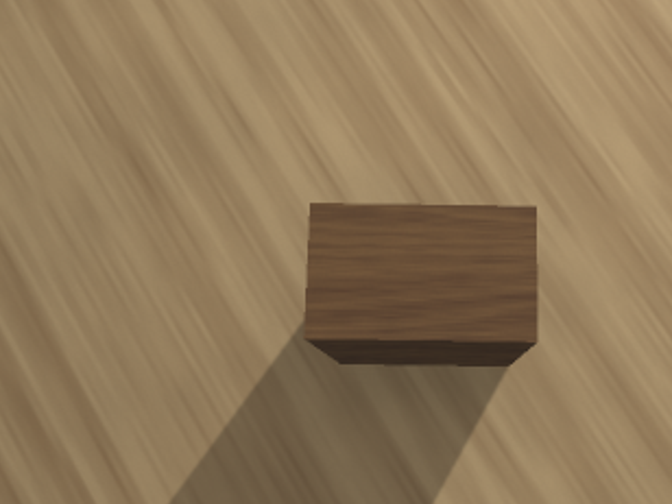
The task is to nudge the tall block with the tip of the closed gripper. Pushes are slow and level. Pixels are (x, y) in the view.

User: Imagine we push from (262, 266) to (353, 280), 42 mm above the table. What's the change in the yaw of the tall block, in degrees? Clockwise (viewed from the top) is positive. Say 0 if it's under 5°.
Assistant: 0
